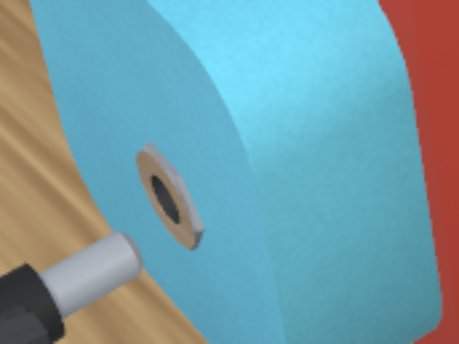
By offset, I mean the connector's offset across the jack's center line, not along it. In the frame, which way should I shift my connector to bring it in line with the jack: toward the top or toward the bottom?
top

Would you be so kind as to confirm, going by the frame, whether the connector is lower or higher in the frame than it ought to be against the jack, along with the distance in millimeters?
Lower, 3.1 mm

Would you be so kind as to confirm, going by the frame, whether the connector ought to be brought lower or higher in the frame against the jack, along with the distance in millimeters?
Higher, 3.1 mm

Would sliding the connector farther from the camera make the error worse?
Yes
